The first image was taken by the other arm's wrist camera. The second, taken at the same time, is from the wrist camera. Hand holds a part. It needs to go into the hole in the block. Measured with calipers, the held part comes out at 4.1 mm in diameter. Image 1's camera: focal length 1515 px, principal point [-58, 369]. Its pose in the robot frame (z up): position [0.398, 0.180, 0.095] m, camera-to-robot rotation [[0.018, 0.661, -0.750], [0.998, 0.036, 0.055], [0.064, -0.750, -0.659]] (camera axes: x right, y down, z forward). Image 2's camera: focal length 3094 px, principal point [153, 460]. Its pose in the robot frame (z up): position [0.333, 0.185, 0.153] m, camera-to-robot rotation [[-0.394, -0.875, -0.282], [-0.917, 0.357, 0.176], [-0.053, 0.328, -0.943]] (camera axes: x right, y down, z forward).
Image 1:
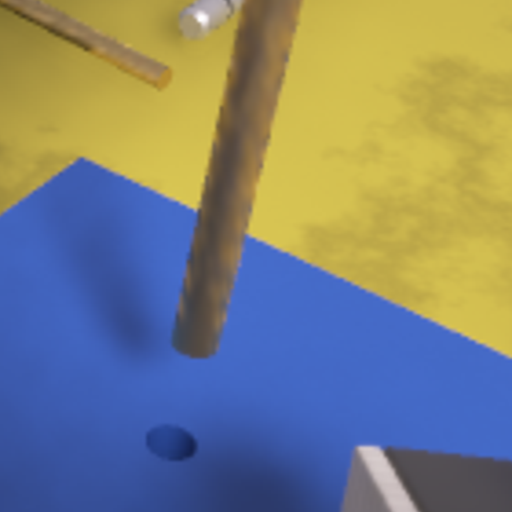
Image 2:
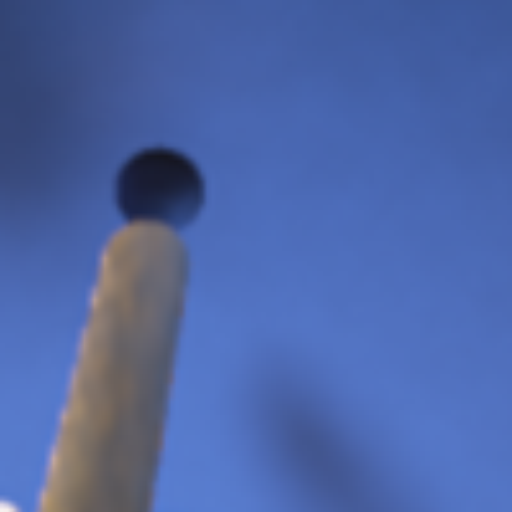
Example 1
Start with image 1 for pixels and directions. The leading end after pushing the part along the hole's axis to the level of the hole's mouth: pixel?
[173, 438]
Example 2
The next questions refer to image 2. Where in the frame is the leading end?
[147, 264]
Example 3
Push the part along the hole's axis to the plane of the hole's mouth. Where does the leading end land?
[159, 204]
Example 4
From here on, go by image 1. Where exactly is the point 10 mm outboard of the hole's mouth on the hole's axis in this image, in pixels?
[190, 358]
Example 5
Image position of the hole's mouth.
[171, 442]
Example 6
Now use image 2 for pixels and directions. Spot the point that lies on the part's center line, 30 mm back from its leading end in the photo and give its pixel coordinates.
[103, 477]
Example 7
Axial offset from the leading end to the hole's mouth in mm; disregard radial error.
11.2 mm
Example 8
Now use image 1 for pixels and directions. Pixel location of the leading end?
[194, 342]
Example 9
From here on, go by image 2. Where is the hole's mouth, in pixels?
[159, 191]
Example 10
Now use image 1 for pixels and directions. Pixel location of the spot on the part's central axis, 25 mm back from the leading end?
[253, 85]
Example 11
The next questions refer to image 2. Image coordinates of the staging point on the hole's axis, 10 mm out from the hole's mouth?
[148, 243]
